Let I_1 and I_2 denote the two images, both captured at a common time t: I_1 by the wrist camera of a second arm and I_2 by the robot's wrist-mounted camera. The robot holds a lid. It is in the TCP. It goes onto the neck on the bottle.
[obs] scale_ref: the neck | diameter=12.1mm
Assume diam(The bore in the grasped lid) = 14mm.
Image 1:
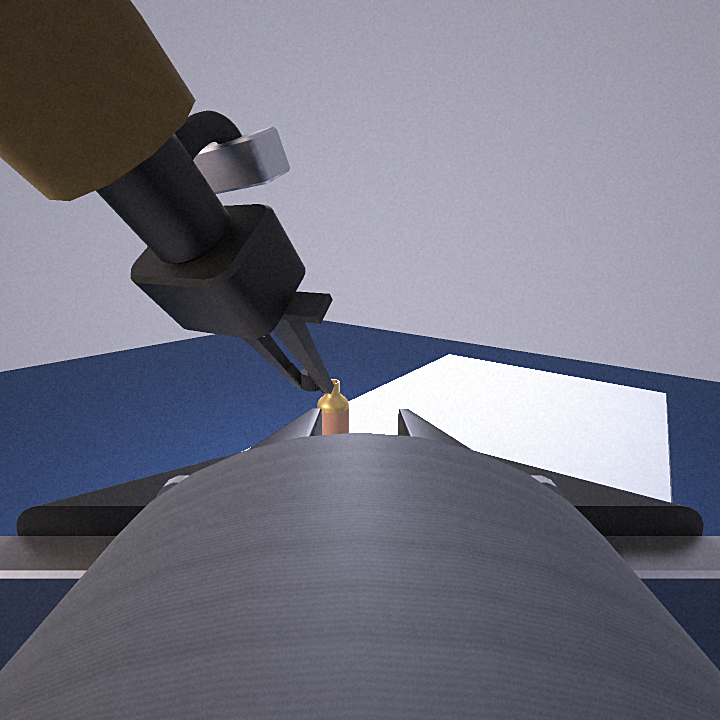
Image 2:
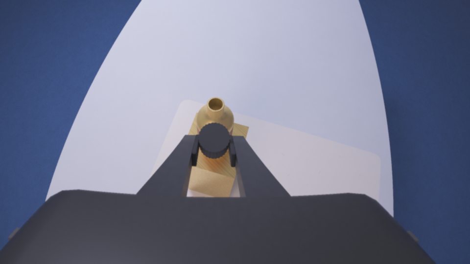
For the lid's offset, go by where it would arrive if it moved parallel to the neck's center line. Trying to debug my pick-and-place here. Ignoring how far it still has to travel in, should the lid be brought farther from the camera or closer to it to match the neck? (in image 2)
Farther
